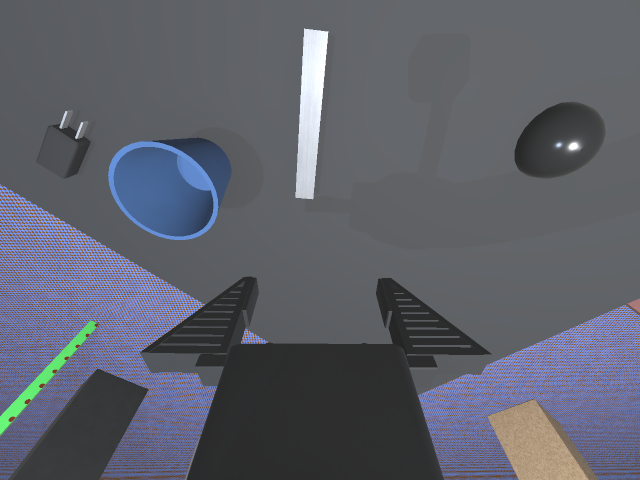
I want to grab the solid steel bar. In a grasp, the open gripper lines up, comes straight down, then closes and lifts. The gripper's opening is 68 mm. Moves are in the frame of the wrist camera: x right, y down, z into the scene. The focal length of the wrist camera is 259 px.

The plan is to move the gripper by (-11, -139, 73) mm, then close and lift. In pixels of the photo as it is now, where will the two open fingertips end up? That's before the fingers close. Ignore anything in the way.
(265, 106) and (344, 108)

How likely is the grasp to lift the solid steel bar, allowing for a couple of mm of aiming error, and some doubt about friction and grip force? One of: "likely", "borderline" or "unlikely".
likely
